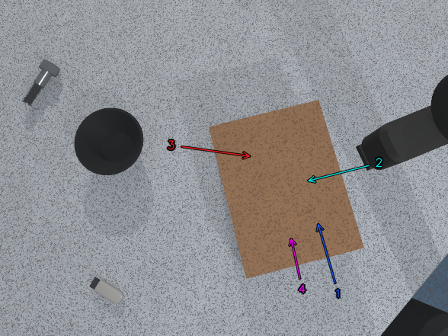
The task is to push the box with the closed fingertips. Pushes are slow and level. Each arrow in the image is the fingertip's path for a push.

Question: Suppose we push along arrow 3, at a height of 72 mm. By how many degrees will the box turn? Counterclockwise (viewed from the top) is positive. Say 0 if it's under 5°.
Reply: -14
